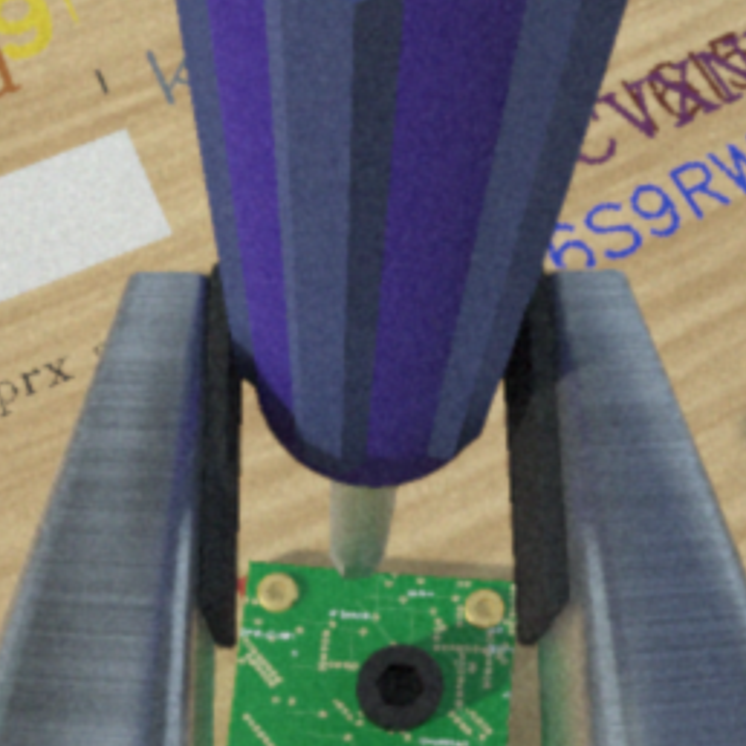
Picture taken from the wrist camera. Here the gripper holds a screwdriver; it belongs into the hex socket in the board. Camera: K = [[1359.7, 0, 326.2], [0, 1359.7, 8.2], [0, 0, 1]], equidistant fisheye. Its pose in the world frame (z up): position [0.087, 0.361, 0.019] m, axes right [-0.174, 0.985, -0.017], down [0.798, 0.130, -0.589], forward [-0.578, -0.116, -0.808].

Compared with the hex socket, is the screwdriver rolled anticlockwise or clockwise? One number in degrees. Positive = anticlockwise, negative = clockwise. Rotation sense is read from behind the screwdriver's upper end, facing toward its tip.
6

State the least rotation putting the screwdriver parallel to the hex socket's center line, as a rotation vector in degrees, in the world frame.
[1, -1, 0]

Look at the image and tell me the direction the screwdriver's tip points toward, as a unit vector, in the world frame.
[-0.02, -0.02, -1.00]

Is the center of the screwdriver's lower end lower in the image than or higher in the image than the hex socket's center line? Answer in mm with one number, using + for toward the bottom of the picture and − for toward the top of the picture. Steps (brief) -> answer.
Tip at (357, 556), hex socket at (400, 685)
Gap along the axis ≈ 38.2 mm
Pushed straight in, it lands at (356, 608)
Its miss has a component of 76.8 px toward the top of the picture
Scale that way ≈ 6.06 px/mm
Offset = 76.8 / 6.06 = 12.7 mm
Answer: -12.7

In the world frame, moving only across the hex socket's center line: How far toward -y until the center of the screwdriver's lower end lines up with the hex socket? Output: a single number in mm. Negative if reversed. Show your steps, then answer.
Move to the right ≈ 6.8 mm, along [-0.17, 0.98, 0.00]
Move toward the bottom of the picture ≈ 12.7 mm, along [0.98, 0.17, 0.00]
y: 6.8 × 0.98 + 12.7 × 0.17 = 8.8 mm
Answer: -8.8

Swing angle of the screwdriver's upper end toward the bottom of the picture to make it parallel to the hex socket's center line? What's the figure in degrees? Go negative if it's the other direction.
-1

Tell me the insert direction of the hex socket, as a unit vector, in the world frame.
[0.00, 0.00, -1.00]

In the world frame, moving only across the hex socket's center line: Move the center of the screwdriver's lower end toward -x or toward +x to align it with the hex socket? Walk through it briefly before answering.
Move to the right ≈ 6.8 mm, along [-0.17, 0.98, 0.00]
Move toward the bottom of the picture ≈ 12.7 mm, along [0.98, 0.17, 0.00]
x: 6.8 × -0.17 + 12.7 × 0.98 = 11.3 mm
Answer: +x

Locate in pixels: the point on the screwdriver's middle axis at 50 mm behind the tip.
(366, 453)

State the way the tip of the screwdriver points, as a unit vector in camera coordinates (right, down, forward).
[0.00, 0.57, 0.82]

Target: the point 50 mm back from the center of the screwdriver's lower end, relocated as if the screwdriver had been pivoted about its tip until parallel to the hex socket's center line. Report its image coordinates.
(358, 444)
